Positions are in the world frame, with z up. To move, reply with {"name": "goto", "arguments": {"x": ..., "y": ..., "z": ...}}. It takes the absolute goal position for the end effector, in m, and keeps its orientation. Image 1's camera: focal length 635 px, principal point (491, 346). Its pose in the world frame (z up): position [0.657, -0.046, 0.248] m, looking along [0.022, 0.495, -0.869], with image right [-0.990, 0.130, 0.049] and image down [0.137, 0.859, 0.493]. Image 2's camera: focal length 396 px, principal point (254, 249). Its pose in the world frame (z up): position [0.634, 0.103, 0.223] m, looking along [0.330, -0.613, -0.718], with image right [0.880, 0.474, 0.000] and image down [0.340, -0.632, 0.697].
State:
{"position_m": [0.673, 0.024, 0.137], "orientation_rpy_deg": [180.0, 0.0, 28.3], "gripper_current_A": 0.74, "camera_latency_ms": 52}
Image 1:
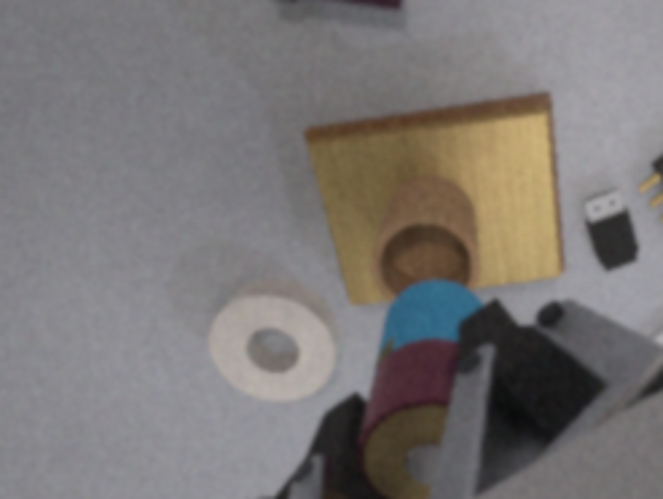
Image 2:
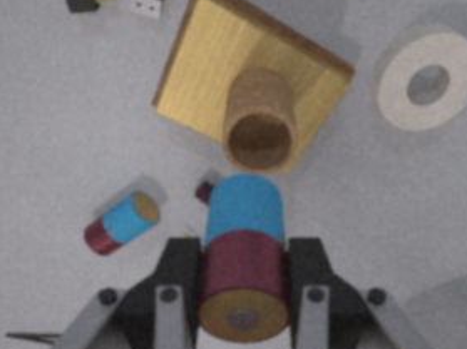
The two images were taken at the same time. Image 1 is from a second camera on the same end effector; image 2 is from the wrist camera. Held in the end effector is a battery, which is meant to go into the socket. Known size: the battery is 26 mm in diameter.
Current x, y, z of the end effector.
[0.673, 0.024, 0.137]
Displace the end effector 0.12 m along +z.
{"name": "goto", "arguments": {"x": 0.673, "y": 0.024, "z": 0.257}}
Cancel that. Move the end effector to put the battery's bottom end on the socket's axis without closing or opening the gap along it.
{"name": "goto", "arguments": {"x": 0.678, "y": 0.026, "z": 0.137}}
